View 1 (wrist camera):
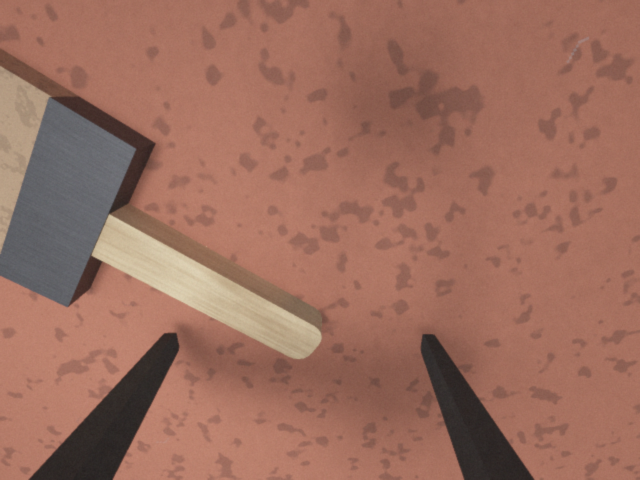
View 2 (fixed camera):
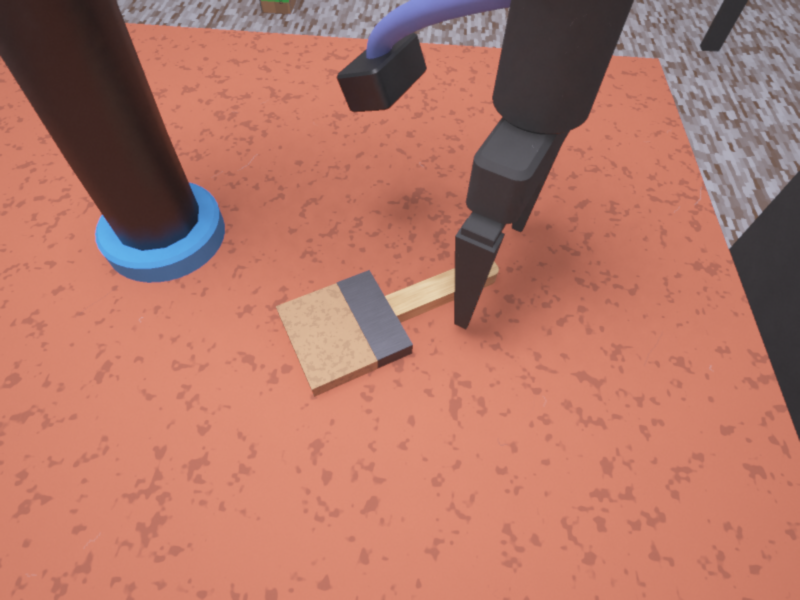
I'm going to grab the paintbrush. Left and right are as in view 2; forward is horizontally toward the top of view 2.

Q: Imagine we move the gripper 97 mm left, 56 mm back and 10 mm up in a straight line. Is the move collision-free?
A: No
